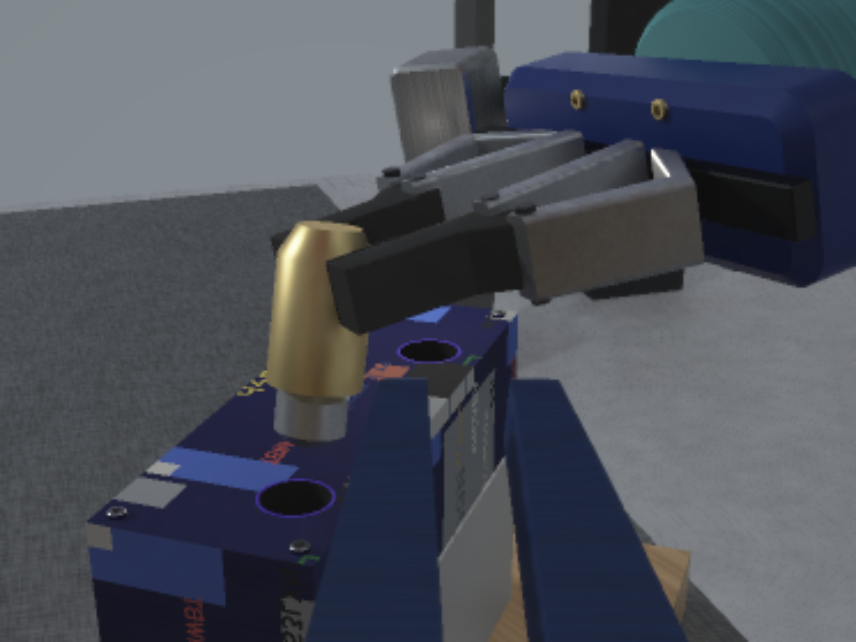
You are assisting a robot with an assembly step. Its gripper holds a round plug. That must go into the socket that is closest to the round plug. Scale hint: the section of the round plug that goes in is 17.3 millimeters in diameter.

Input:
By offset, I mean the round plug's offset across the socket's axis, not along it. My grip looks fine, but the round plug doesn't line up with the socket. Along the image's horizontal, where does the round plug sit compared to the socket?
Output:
To the right of it.
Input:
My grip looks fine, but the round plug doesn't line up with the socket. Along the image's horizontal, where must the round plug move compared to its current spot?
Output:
To the left of it.
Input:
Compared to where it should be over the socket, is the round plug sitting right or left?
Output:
right
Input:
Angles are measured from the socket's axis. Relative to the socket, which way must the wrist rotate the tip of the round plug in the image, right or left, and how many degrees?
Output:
Right, 8 degrees
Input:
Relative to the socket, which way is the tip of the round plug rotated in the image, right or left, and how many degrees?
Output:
Left, 8 degrees
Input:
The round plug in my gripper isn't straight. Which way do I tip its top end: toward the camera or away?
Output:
Toward the camera.
